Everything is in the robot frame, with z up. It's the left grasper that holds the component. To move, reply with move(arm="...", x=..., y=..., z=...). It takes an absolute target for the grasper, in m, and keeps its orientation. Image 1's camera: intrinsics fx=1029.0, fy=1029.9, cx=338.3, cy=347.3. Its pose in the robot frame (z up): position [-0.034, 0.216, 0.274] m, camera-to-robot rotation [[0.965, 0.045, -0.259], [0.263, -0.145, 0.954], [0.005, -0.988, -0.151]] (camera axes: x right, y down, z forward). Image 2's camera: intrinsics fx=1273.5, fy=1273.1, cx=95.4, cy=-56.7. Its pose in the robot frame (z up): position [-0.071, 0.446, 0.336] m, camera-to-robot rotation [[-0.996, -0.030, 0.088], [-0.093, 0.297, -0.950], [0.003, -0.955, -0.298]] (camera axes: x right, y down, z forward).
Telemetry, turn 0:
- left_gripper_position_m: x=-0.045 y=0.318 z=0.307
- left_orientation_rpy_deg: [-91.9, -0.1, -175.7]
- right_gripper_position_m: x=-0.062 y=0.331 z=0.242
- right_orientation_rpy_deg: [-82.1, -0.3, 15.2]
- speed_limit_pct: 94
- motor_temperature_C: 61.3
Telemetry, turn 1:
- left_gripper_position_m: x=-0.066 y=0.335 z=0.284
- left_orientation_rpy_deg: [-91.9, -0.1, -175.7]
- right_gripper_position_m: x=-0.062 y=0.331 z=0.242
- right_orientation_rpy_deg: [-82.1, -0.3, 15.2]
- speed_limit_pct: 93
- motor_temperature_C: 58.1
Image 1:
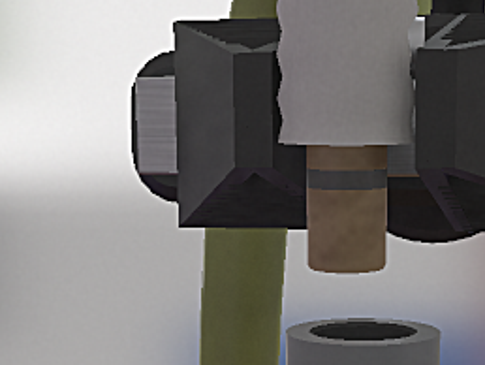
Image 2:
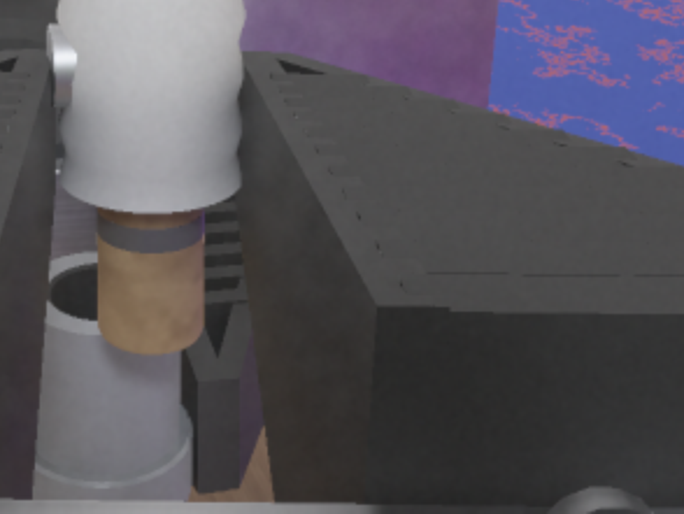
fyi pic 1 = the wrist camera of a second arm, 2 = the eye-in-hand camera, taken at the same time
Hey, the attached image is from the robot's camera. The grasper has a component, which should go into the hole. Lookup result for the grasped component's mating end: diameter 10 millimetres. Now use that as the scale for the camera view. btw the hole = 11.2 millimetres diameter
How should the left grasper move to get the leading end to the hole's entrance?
move(arm="left", x=-0.060, y=0.320, z=0.278)
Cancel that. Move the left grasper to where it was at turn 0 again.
move(arm="left", x=-0.045, y=0.318, z=0.307)
